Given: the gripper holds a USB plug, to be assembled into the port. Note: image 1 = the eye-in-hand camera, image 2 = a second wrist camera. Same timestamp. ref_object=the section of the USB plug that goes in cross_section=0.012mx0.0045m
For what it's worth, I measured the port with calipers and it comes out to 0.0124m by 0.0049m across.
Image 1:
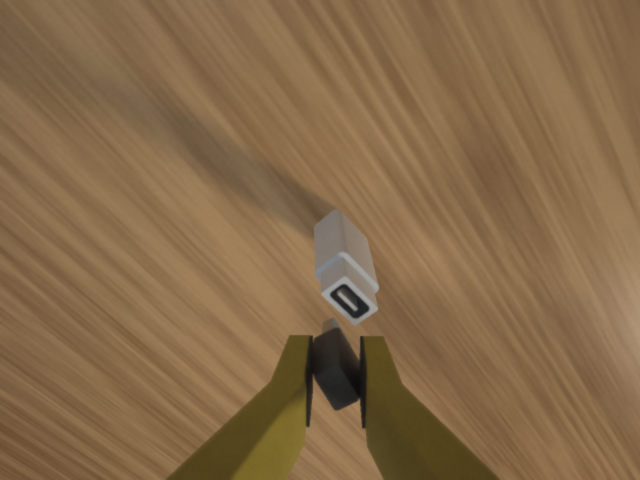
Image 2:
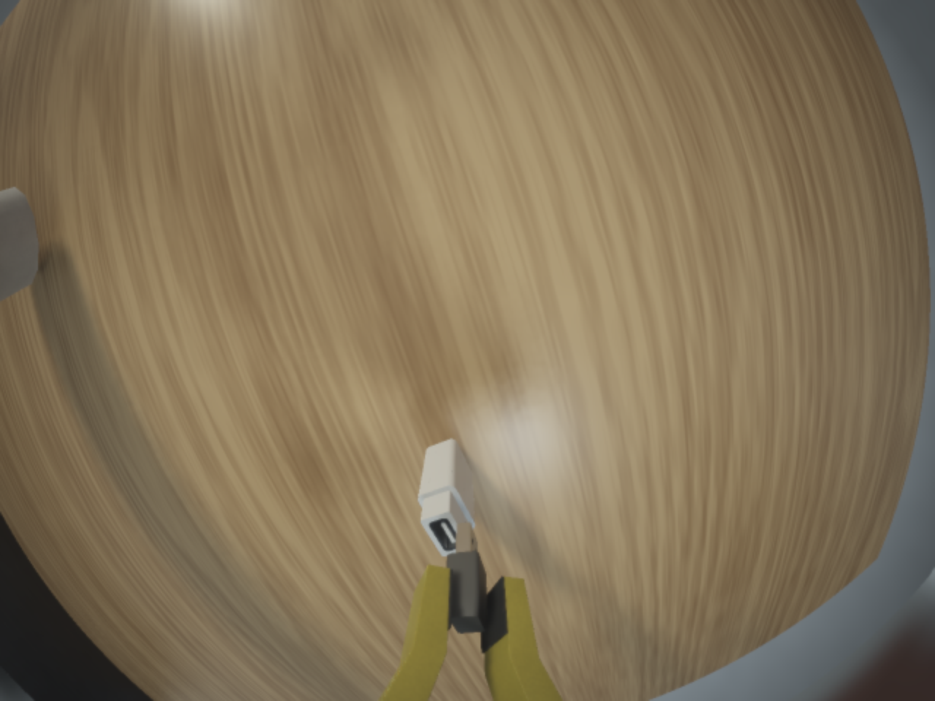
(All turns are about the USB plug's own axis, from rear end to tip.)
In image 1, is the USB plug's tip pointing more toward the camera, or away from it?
away
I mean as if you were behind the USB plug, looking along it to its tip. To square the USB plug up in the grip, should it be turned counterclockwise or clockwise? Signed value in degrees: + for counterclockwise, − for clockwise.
-30
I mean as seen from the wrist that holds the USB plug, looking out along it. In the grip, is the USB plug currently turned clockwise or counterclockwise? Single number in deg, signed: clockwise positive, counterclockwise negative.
-30
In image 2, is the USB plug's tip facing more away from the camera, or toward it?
away
